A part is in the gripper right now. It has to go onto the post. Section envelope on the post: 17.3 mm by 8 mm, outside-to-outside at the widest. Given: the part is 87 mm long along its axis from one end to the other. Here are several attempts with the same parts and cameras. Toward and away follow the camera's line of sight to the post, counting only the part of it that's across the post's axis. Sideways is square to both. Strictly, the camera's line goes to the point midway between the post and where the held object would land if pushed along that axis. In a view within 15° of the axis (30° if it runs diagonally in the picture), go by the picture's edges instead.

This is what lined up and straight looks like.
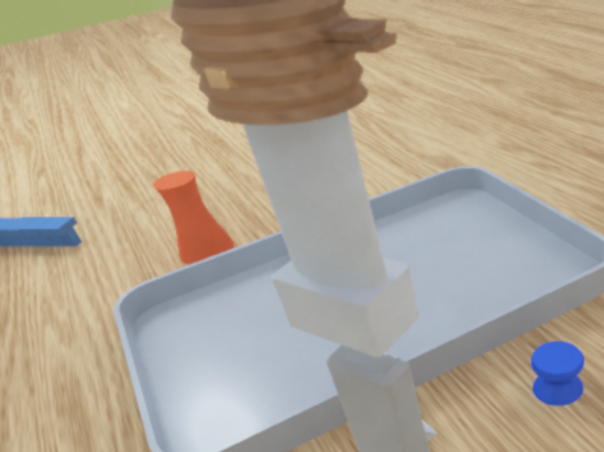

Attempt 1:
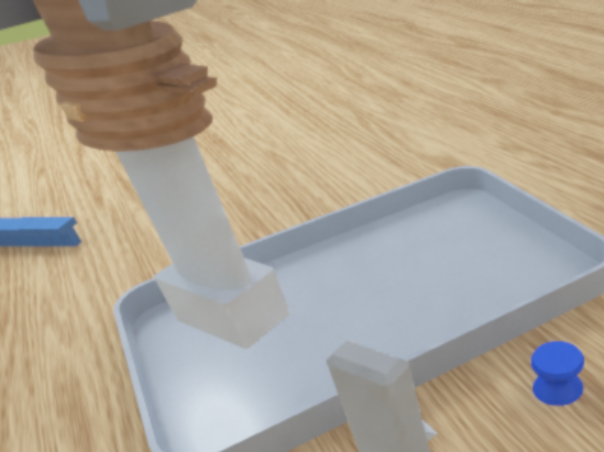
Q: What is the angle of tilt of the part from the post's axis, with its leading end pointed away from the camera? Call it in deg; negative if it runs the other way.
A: 1
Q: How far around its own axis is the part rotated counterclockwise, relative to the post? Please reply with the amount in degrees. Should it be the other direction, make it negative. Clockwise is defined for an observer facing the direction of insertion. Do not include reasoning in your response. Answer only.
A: 0
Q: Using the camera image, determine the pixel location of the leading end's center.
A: [233, 317]
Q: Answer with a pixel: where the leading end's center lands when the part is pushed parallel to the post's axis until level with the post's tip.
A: [240, 331]

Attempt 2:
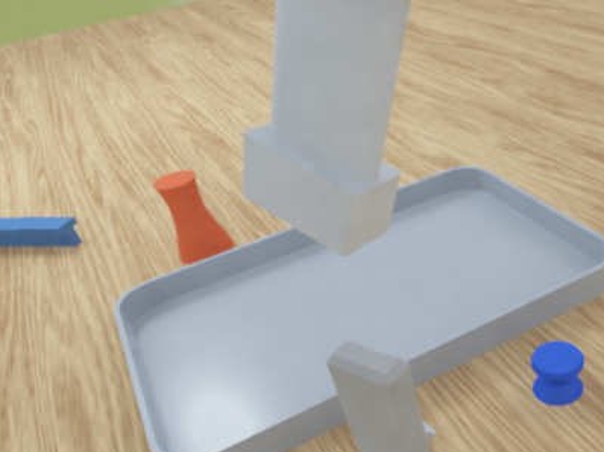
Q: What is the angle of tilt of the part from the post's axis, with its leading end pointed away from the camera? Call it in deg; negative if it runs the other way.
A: 9
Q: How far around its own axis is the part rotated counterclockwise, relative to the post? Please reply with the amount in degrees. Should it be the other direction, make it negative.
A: 1
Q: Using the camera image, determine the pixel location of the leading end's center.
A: [317, 214]
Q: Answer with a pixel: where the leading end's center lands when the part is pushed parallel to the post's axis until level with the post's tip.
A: [356, 341]

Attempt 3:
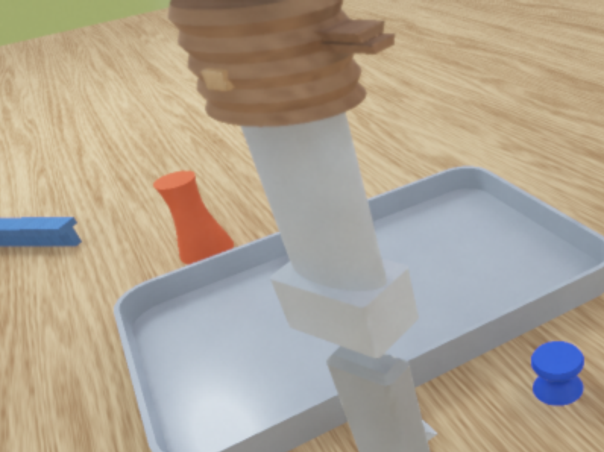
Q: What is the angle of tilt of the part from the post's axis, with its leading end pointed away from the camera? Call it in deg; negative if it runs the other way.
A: 0
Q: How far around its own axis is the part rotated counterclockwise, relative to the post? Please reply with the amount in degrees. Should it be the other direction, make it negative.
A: 0
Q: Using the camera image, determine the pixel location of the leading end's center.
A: [353, 322]
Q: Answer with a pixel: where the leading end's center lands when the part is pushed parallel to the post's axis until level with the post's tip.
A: [364, 357]

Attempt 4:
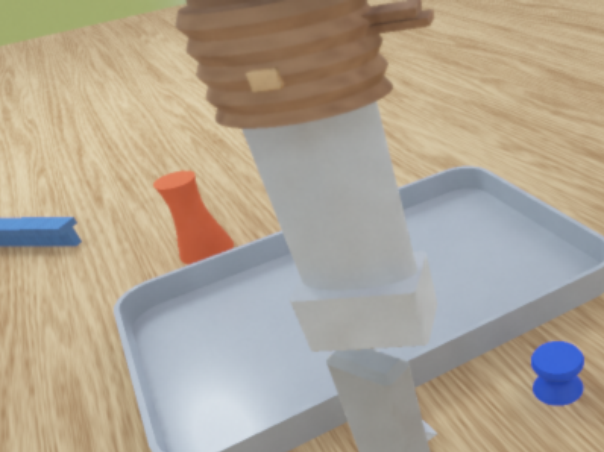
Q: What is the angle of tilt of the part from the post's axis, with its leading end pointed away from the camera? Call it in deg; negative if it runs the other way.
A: -2
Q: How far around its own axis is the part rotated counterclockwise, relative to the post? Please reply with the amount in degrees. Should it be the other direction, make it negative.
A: 26
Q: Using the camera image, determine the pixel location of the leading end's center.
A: [375, 327]
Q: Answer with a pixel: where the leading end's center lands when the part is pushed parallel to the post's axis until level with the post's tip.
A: [385, 360]

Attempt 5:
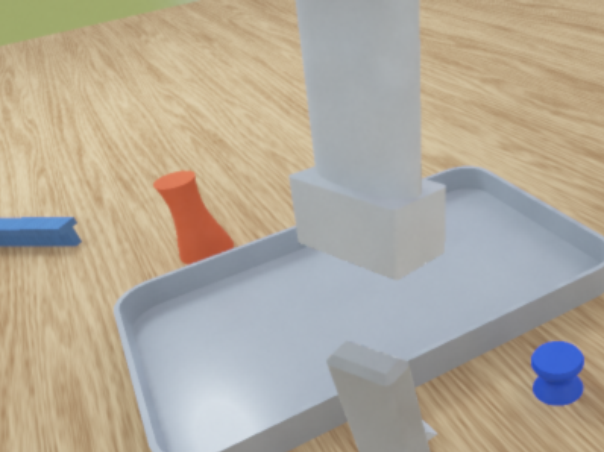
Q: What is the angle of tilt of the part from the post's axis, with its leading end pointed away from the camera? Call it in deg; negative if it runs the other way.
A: -3
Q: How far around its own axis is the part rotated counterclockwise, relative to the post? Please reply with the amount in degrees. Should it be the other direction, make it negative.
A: -3
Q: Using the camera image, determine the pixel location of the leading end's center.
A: [371, 247]
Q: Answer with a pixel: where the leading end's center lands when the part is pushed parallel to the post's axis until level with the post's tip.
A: [399, 357]

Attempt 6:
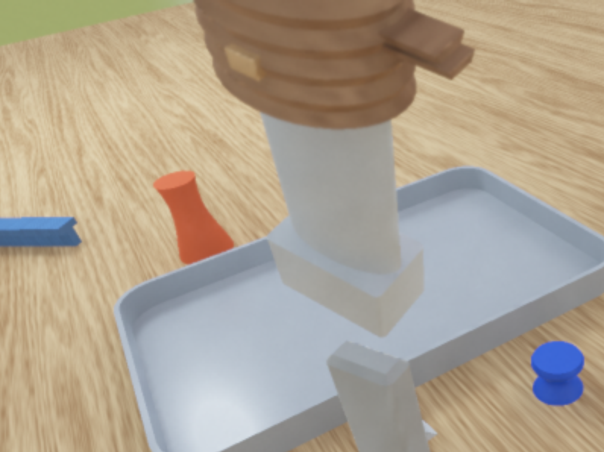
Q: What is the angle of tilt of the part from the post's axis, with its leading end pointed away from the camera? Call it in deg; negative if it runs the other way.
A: 19
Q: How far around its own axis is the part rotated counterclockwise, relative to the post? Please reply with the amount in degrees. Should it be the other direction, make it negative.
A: 0
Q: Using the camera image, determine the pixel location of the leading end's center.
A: [353, 286]
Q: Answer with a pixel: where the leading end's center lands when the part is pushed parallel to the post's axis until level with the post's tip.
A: [375, 360]

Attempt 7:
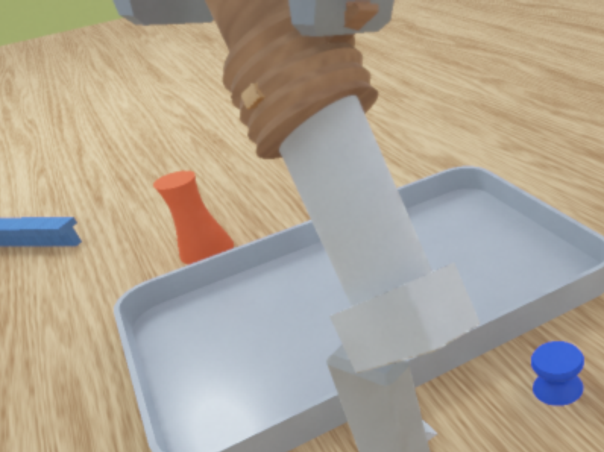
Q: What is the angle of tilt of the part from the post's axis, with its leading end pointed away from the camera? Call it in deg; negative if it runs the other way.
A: -33
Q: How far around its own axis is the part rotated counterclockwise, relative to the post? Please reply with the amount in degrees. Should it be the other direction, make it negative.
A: 0
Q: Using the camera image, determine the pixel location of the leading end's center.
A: [416, 349]
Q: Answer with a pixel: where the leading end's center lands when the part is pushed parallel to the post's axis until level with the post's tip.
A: [423, 381]
